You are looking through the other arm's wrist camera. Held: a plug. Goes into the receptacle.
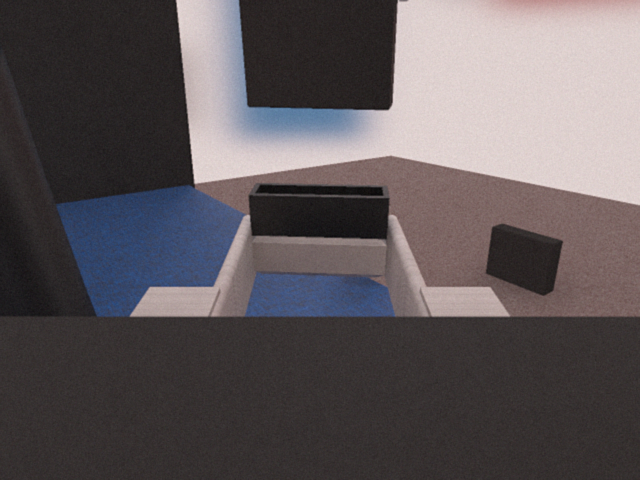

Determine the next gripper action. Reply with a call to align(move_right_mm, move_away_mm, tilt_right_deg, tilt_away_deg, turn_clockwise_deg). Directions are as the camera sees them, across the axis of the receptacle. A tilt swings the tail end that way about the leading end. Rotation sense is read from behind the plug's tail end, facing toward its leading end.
align(0.0, 6.9, 1, 0, -10)
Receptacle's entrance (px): (319, 190)
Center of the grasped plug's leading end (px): (319, 106)
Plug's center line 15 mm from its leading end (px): (318, 34)
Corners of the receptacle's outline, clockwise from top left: (260, 184), (382, 186), (383, 196), (254, 193)
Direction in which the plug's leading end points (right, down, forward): [0.02, 0.91, 0.42]
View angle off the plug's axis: 81°
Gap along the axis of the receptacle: 22.4 mm
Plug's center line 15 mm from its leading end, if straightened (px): (319, 34)
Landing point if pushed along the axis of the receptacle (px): (319, 199)
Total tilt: 1°
